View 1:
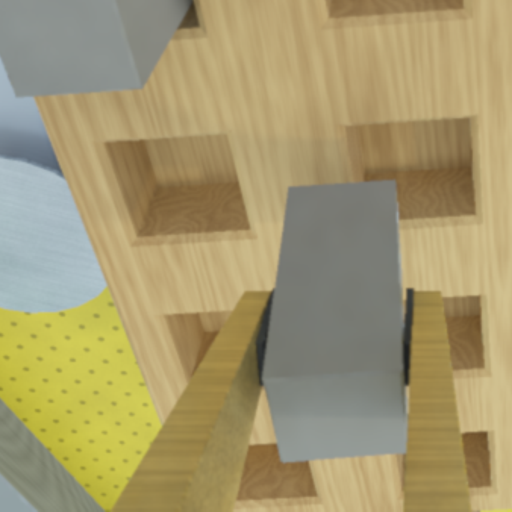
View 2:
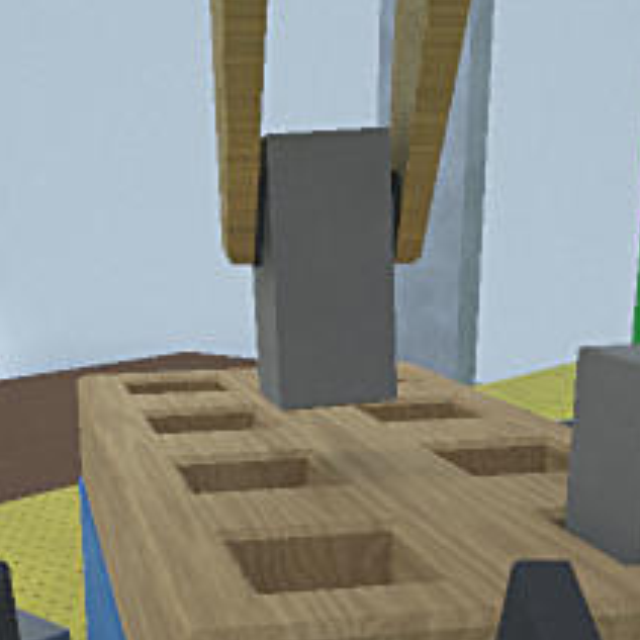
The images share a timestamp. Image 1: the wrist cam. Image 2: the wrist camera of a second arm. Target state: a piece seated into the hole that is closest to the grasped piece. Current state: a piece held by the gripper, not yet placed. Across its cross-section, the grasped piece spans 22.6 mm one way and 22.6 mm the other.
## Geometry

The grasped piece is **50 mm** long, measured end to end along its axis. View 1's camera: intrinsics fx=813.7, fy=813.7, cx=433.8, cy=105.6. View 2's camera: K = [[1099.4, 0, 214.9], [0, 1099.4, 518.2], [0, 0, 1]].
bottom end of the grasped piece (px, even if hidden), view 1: (346, 222)
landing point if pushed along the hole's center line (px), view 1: (351, 184)
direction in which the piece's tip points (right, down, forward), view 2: [0.07, 0.96, 0.26]

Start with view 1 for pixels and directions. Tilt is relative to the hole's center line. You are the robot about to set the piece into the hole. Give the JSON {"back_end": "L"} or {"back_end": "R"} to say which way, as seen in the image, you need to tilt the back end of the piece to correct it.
{"back_end": "L"}

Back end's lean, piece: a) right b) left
a

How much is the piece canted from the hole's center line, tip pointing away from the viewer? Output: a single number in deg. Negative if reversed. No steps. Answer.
-1

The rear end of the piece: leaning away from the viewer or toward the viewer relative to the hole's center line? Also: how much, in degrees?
1° away

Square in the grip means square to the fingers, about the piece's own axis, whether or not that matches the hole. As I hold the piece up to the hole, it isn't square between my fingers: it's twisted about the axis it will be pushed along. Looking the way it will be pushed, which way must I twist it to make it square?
Clockwise
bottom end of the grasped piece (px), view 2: (325, 398)

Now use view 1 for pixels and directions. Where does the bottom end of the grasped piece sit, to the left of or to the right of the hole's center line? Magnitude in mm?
14.0 mm left

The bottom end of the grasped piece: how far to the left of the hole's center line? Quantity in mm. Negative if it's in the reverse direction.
+14.0
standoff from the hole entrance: 13.4 mm

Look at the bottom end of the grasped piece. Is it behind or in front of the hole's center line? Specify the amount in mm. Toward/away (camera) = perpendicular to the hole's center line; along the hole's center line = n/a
3.5 mm behind

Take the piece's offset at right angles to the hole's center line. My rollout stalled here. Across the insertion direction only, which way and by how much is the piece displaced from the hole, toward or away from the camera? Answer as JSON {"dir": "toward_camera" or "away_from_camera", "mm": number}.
{"dir": "away_from_camera", "mm": 3.5}
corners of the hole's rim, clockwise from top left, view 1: (344, 129), (470, 121), (476, 219), (359, 227)
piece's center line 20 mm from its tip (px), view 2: (321, 296)
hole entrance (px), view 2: (256, 469)
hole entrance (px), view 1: (412, 176)
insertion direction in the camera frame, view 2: [0.02, 0.96, 0.28]
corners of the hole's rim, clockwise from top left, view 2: (175, 457), (306, 450), (345, 482), (197, 491)
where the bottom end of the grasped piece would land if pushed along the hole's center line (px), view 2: (324, 464)
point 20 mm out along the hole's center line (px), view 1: (411, 233)
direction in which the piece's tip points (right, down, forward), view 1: [-0.06, -0.55, 0.83]
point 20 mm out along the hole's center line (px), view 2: (255, 369)

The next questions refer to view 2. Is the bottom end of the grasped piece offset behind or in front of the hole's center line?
behind

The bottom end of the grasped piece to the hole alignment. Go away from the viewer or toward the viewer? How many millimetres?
4.7 mm toward
